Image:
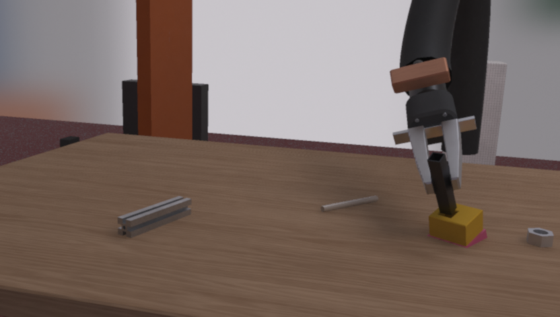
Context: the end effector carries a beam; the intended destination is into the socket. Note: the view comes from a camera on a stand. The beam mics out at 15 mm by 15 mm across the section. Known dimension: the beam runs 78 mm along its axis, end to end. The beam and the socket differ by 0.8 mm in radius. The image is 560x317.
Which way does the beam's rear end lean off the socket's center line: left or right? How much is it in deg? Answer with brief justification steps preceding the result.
Tip at [448, 209]
50 mm back along its center line: [440, 176]
If it were straight, that would be at [446, 170]
The difference has a component of 6.4 px left
At about 0.94 px/mm, that's 6.4 / 0.94 = 6.8 mm
Its rear end leans asin(6.8 / 50) = 8° that way, so its tip points right
So: Left, 8°
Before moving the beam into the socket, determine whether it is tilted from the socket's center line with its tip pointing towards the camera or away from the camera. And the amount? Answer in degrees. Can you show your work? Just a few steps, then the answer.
If it were straight, the beam would be seen about 60° from end-on
It's seen about 48° from end-on
Its rear end leans 60 - 48 = 12° towards the camera, so its tip points away from the camera
So: Away, 12°
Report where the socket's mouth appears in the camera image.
[447, 212]
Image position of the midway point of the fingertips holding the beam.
[442, 186]
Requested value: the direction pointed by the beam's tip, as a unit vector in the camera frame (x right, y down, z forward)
[0.33, 0.78, 0.53]
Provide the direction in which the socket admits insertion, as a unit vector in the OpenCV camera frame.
[0.15, 0.91, 0.39]
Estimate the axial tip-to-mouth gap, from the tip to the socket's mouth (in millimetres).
2.2 mm
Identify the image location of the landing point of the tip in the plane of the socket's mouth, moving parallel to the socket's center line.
[448, 211]
